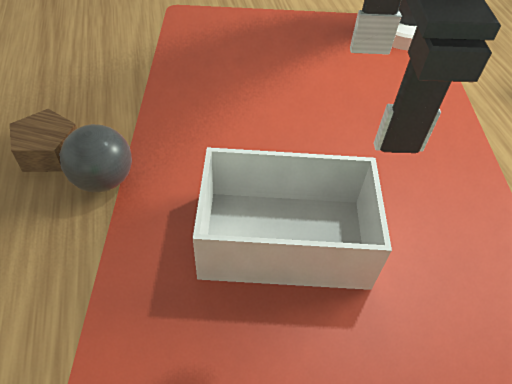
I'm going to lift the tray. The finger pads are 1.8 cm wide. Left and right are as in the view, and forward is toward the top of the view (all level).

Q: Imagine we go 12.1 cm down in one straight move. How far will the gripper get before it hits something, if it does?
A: All the way
